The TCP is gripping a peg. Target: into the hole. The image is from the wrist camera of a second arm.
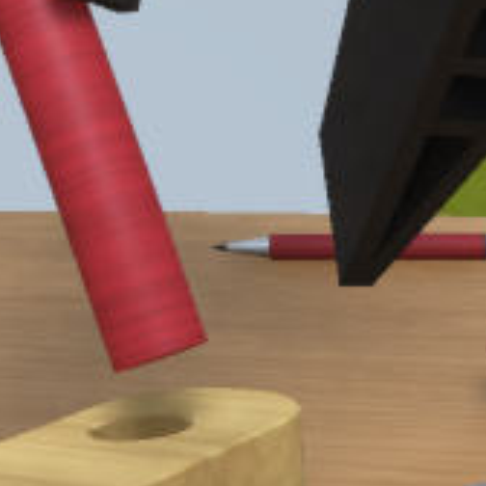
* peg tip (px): (161, 357)
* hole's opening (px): (140, 426)
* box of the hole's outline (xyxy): [90, 413, 190, 440]
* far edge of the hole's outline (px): (139, 414)
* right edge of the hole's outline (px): (190, 421)
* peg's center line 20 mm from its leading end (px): (100, 181)
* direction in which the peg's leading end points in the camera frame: [0.32, 0.95, -0.06]
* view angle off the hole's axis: 76°
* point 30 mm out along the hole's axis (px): (111, 149)
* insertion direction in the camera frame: [0.12, 0.97, 0.21]
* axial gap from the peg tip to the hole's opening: 8 mm
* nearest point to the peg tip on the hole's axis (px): (133, 358)
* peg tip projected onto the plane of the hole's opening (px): (167, 426)

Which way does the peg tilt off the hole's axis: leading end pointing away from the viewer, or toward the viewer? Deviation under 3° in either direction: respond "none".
toward

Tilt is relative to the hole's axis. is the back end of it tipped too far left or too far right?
left

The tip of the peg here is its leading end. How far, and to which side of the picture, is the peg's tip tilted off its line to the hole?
13° to the right

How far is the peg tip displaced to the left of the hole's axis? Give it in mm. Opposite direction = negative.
-3

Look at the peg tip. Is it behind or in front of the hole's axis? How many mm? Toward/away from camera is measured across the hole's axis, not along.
1 mm in front
